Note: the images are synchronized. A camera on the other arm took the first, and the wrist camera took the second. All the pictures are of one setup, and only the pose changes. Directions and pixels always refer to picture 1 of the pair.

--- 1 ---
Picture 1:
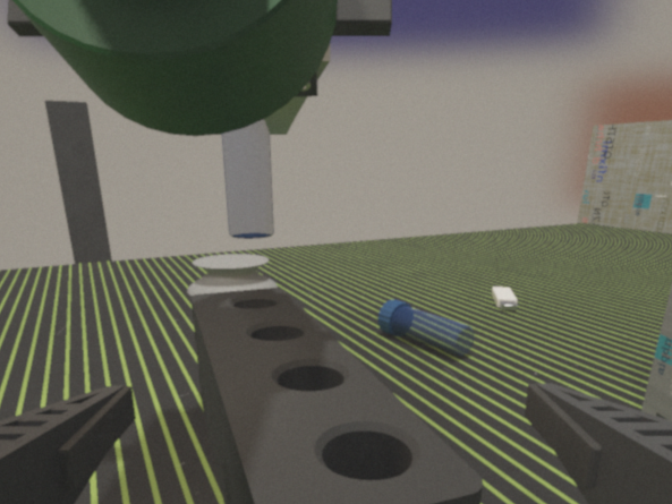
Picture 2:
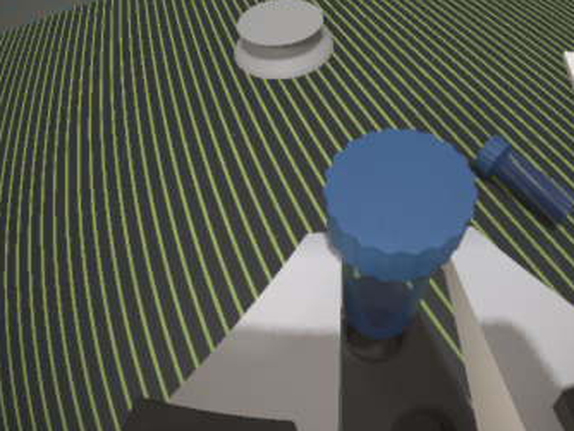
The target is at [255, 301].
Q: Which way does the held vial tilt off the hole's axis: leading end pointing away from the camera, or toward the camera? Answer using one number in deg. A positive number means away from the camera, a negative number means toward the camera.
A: 0.0

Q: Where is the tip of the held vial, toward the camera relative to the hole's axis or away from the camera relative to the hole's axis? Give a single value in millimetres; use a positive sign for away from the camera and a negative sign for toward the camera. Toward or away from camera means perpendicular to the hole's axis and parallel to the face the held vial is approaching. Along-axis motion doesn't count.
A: 0.0

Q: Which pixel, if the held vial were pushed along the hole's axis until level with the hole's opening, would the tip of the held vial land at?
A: [255, 301]

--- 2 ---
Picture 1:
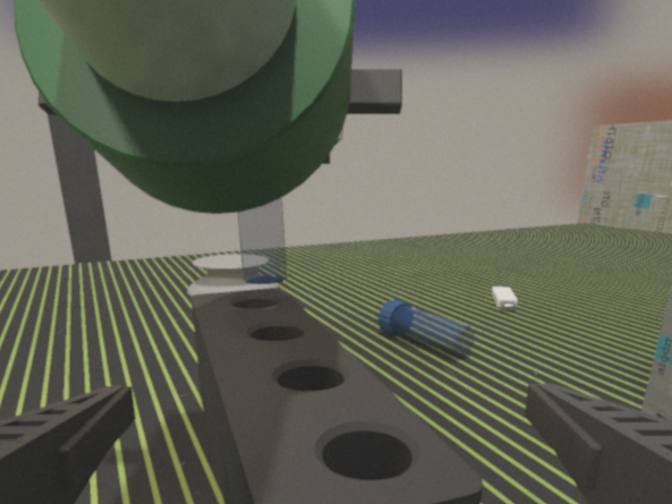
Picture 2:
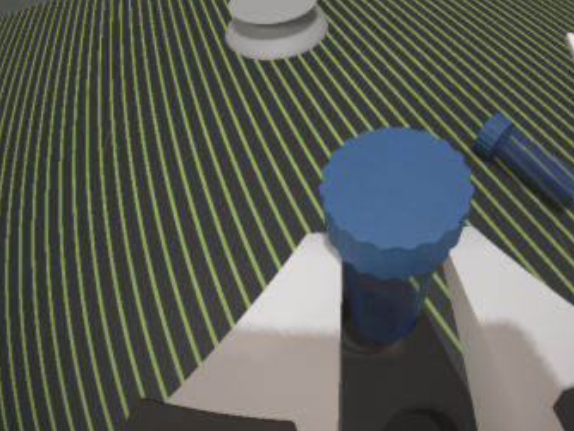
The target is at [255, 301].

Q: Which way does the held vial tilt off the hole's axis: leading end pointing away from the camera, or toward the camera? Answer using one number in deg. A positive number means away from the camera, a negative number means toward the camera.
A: -1.9

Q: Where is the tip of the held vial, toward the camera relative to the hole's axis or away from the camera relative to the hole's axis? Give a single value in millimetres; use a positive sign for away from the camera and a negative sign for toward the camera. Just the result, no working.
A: -1.4

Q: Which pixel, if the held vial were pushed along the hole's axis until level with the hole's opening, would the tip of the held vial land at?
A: [266, 301]

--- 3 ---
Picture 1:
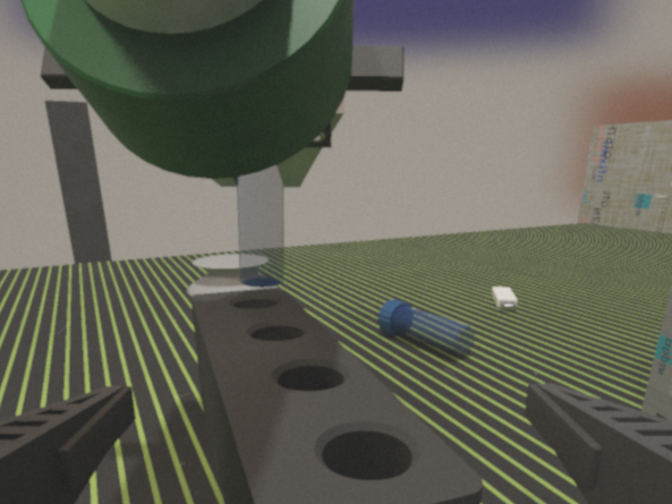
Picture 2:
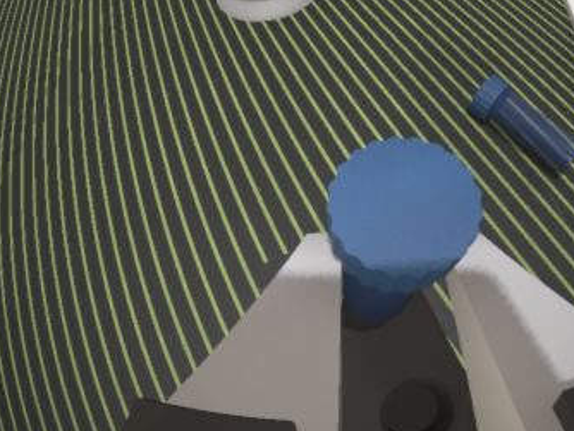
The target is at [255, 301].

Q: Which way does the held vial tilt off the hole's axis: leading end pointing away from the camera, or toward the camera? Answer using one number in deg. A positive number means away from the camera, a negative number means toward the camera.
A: 0.5

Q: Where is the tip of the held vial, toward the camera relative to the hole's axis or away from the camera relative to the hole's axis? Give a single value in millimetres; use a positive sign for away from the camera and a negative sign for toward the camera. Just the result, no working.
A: -1.1

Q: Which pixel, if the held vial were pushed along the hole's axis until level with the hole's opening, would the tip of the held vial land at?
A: [262, 301]

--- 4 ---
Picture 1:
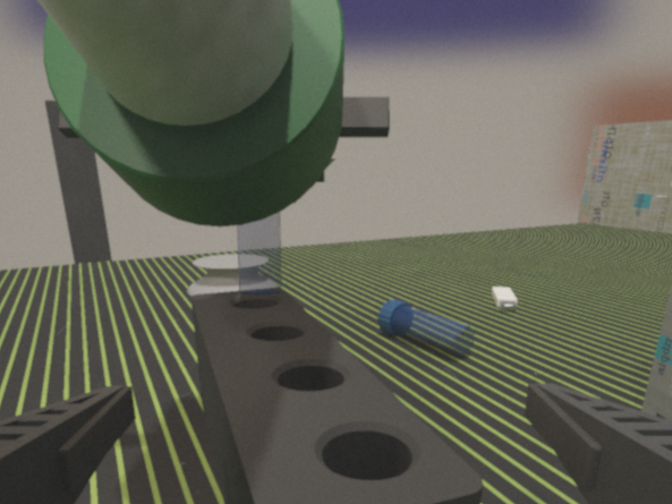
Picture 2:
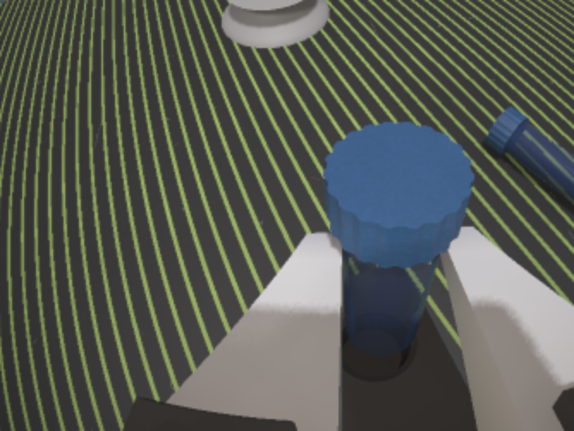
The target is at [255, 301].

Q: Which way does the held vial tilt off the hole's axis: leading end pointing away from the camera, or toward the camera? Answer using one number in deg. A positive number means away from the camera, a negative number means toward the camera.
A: -10.3

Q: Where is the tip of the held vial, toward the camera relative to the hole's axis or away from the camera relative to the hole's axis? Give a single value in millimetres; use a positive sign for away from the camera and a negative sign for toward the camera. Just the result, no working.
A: 4.1

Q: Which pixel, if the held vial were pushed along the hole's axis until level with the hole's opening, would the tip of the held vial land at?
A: [260, 298]

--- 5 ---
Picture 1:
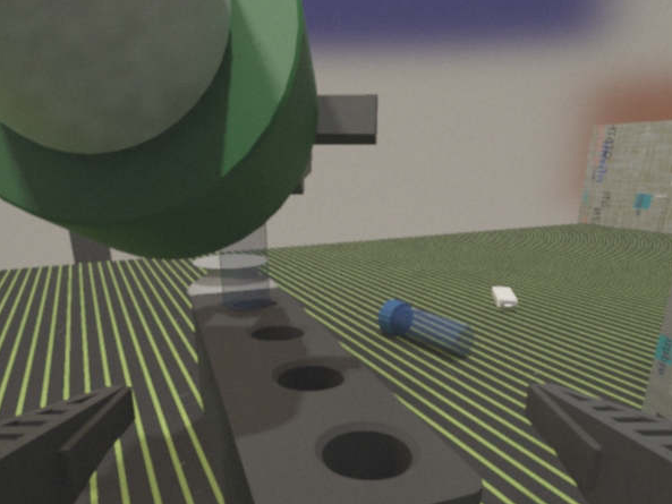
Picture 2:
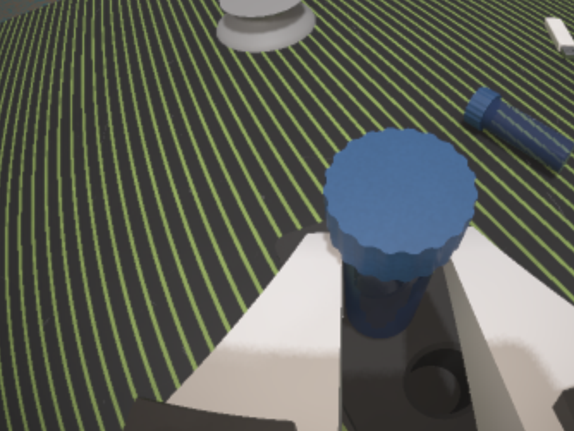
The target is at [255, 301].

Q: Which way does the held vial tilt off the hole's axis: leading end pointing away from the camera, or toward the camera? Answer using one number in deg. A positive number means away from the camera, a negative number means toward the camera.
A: 1.9

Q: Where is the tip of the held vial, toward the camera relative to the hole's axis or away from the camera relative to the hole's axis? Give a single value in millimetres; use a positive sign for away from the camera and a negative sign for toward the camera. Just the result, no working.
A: -15.3

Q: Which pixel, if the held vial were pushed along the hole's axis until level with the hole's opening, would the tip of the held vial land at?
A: [247, 311]
